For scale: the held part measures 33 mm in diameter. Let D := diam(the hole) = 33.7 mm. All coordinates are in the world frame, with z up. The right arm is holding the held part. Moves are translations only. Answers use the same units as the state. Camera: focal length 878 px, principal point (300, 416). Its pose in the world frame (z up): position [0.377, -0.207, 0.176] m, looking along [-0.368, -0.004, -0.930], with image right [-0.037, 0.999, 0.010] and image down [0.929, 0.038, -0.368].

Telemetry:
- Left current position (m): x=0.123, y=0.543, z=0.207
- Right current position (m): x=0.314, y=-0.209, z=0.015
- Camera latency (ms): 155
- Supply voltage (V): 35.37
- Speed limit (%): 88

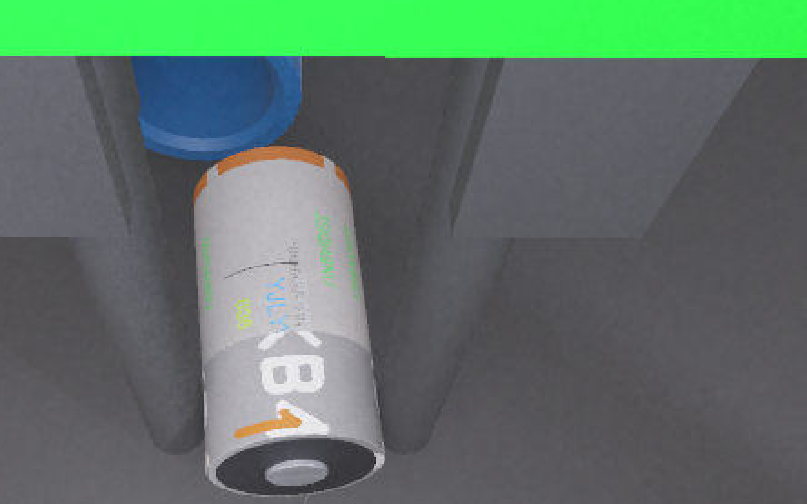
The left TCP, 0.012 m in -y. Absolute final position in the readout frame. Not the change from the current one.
x=0.123, y=0.531, z=0.207
